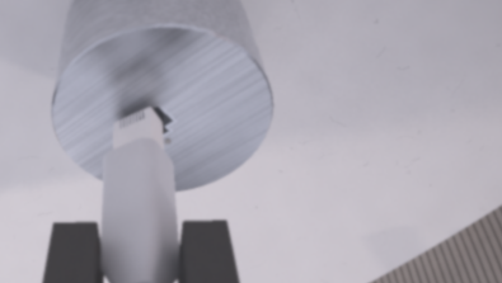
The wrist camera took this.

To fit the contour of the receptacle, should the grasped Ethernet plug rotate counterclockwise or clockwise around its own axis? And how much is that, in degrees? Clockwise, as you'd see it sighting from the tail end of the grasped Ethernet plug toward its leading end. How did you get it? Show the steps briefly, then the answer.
Across its leading end, its midline runs from (119, 129) to (156, 113)
Matched to the receptacle, that would run from (122, 132) to (154, 111)
So it's rolled about 11° clockwise
Answer: 11° counterclockwise

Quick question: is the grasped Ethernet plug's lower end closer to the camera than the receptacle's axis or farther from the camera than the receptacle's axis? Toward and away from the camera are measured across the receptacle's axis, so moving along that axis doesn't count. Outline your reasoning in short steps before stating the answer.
Leading end at (137, 122), receptacle at (148, 124)
Gap along the axis ≈ 2.0 mm
Pushed straight in, it lands at (137, 117)
Its miss has a component of 7.2 px closer to the camera
Scale that way ≈ 2.67 px/mm
Offset = 7.2 / 2.67 = 2.7 mm
Answer: closer

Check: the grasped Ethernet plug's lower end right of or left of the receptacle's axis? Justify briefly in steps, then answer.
Leading end at (137, 122), receptacle at (148, 124)
Gap along the axis ≈ 2.0 mm
Pushed straight in, it lands at (137, 117)
Its miss has a component of 10.9 px left
Scale that way ≈ 3.58 px/mm
Offset = 10.9 / 3.58 = 3.0 mm
Answer: left

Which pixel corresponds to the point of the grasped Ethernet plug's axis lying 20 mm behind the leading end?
(139, 175)

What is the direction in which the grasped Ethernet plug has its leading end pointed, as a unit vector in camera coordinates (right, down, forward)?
[0.01, -0.76, 0.65]

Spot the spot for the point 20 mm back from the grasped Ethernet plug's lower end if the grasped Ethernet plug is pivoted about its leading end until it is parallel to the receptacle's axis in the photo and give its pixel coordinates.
(139, 175)
